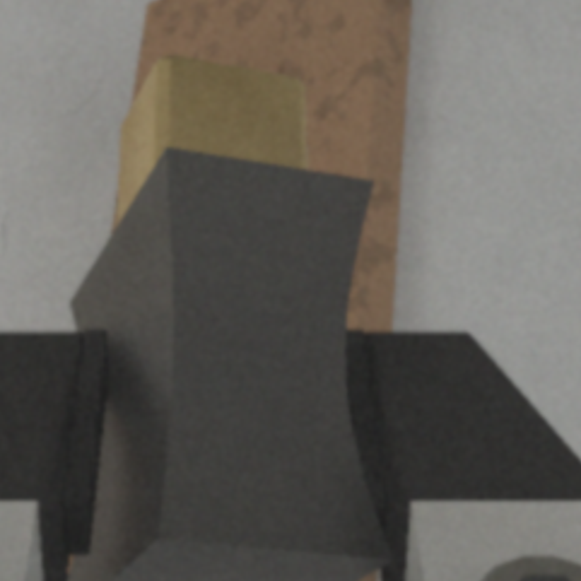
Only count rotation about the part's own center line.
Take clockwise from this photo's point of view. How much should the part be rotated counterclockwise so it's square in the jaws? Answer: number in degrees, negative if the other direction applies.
19
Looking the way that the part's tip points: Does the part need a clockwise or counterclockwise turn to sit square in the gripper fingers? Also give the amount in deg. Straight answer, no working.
19 deg counterclockwise
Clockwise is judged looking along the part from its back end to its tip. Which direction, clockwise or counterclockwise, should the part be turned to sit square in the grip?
Counterclockwise
